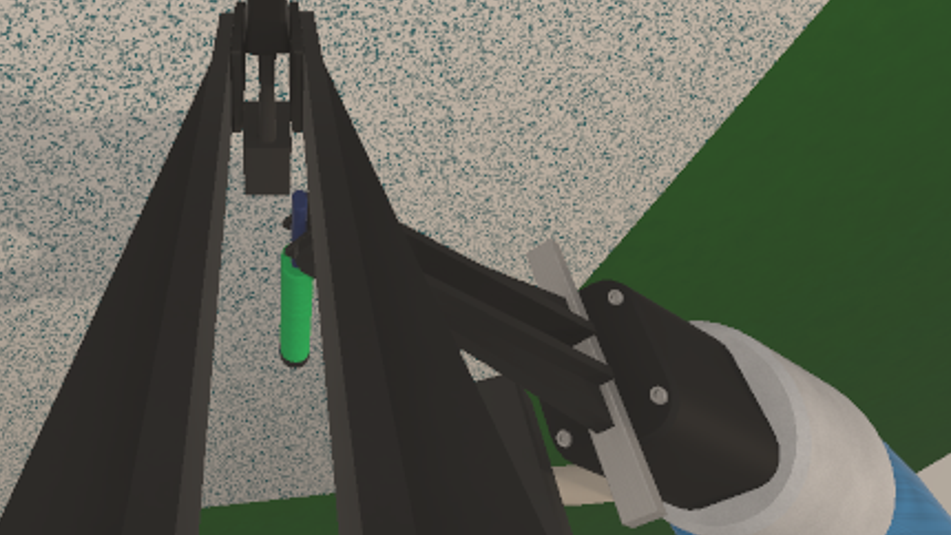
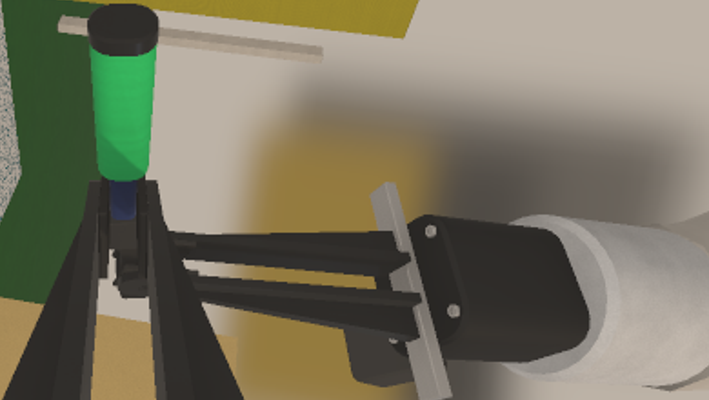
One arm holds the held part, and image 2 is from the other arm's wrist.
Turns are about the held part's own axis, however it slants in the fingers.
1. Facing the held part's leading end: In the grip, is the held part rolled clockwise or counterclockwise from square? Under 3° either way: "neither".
neither
